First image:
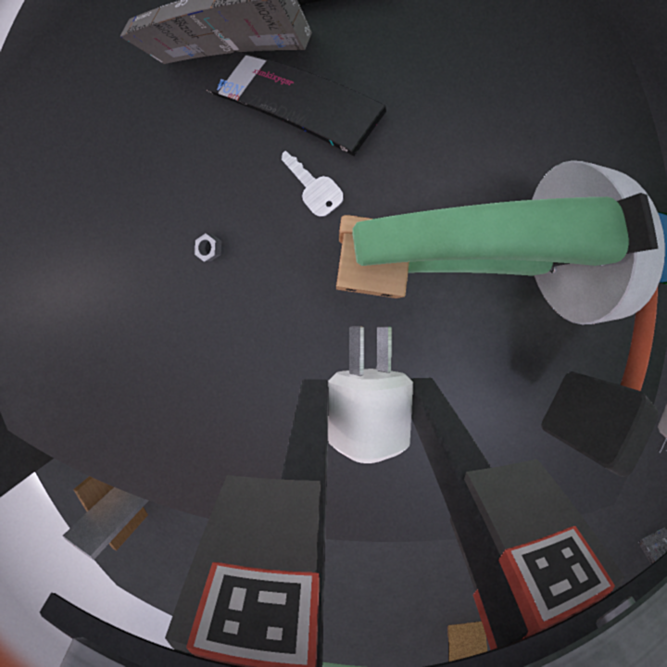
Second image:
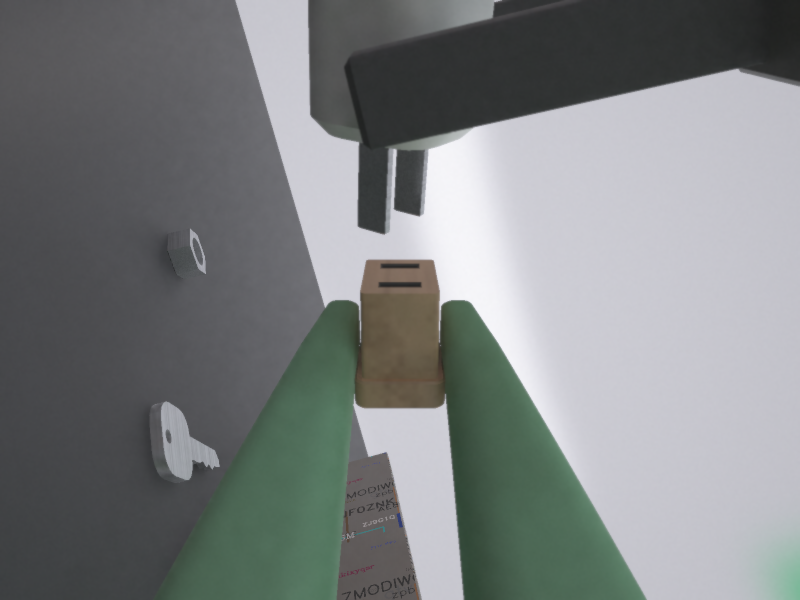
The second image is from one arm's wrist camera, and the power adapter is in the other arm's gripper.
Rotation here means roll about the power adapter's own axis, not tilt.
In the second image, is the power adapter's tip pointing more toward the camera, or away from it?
Away
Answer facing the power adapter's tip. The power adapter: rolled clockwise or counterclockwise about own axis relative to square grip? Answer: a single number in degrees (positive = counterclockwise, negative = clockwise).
31.9
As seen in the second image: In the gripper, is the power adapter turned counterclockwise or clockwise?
Clockwise
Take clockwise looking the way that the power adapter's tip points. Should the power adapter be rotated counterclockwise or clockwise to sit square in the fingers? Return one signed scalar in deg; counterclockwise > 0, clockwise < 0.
31.9
